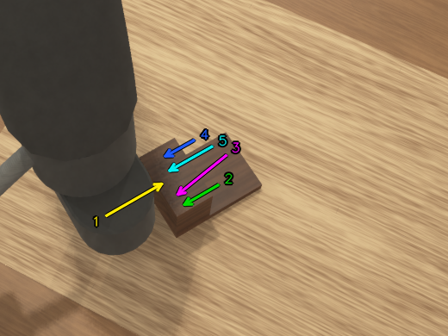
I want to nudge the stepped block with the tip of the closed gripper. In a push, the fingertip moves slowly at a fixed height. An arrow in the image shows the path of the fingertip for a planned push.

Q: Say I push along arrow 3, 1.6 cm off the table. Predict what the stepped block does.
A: It slides along with almost no turn.
